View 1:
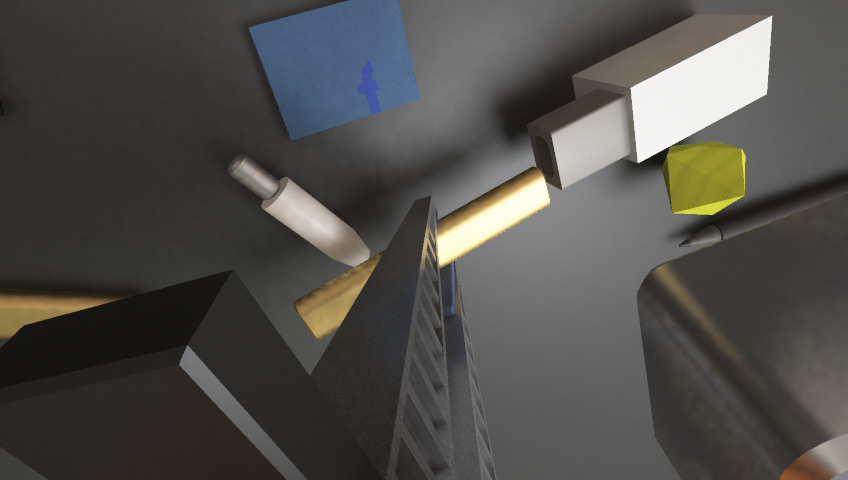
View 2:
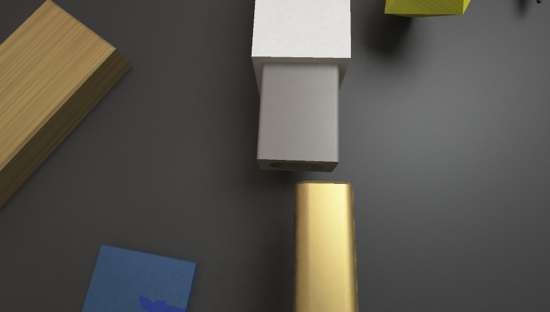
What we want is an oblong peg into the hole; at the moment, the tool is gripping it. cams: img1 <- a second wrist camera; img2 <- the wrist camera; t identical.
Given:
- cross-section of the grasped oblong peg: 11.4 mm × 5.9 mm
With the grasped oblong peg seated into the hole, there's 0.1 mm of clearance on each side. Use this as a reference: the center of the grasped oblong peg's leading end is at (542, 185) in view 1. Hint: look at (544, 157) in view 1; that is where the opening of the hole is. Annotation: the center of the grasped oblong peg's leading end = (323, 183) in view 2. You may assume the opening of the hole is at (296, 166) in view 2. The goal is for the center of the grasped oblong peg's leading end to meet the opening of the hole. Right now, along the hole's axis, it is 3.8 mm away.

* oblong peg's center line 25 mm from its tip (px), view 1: (457, 234)
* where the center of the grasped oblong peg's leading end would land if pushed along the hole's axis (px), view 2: (323, 164)
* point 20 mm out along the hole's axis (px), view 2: (293, 267)
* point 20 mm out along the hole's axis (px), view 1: (475, 192)
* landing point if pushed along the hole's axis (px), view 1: (555, 178)
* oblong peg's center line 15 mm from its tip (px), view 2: (324, 264)
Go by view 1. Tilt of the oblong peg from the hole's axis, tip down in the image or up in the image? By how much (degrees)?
1.9° up
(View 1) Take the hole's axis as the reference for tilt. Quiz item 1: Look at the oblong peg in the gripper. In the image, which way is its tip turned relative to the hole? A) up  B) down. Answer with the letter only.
A
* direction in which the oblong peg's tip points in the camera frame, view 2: [0.03, -0.97, 0.26]
